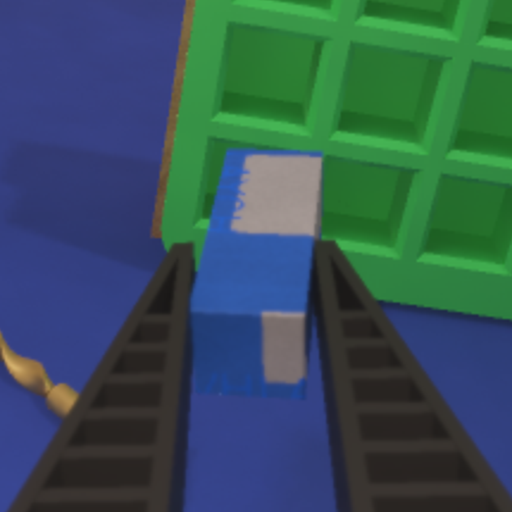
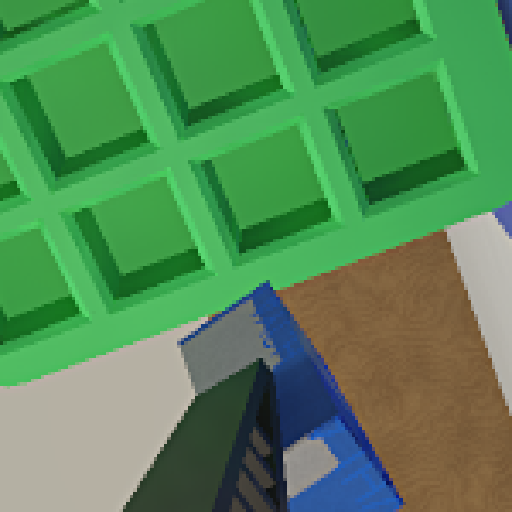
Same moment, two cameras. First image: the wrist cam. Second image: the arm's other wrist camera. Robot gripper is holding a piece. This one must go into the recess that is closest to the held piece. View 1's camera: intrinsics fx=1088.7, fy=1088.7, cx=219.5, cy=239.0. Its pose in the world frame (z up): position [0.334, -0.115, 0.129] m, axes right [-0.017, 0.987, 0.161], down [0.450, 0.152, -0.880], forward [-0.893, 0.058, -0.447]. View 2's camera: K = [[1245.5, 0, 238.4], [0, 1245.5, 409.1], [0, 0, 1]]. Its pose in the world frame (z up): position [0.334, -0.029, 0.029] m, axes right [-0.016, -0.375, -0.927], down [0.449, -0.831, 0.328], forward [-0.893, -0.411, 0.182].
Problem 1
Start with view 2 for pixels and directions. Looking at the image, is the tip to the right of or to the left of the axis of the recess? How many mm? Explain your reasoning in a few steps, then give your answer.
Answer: Tip at x=251, y=349, recess at x=267, y=193
Gap along the axis ≈ 67.9 mm
Pushed straight in, it lands at x=253, y=207
Its miss has a component of 14.1 px left
Scale that way ≈ 5.16 px/mm
Offset = 14.1 / 5.16 = 2.7 mm
Final answer: 2.7 mm left
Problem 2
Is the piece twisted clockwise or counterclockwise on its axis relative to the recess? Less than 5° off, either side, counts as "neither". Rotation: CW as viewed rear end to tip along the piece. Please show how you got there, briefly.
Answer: Across its tip, its midline runs from x=207, y=378 to x=295, y=319
Matched to the recess, that would run from x=202, y=371 to x=299, y=327
So it's rolled about 11° counterclockwise
Final answer: counterclockwise
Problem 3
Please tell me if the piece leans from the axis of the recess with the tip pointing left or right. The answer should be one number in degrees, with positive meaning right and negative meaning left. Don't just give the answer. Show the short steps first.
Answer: Tip at x=251, y=349
30 mm back along its center line: x=295, y=448
If it were straight, that would be at x=249, y=447
The difference has a component of 46.8 px right
At about 8.04 px/mm, that's 46.8 / 8.04 = 5.8 mm
Its rear end leans asin(5.8 / 30) = 11° that way, so its tip points left
Final answer: -11
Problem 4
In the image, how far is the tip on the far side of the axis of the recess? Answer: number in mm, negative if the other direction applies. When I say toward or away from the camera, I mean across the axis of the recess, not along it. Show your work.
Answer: View 2: tip at x=251, y=349, recess at x=267, y=193
View 1: tip at x=275, y=188, recess at x=271, y=80
Let g be the gap along the axis, d the offset away from view 2's camera, and s the offset to the right in view 2
s ≈ -2.7 mm
In view 2 it looks 22.3 mm out along the axis: 0.29 g + 0.96 d + 0.02 s = 22.3
In view 1 it looks 17.9 mm out along the axis: 0.32 g - 0.56 d + 0.76 s = 17.9
Solving: g = 67.4 mm, d = 2.9 mm
Final answer: 2.9
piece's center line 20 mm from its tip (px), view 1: x=264, y=260
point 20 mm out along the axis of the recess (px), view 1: x=273, y=111
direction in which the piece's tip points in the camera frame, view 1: [0.13, -0.58, 0.80]
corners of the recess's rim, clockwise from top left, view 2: x=199, y=165, x=297, y=126, x=334, y=221, x=239, y=257
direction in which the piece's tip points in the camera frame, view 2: [-0.18, -0.46, 0.87]
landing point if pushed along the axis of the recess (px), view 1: x=267, y=63
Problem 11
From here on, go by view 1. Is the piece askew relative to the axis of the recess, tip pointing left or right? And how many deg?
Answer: 7° right
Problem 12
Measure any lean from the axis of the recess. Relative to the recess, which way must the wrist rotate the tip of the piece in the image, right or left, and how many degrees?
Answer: Left, 7 degrees
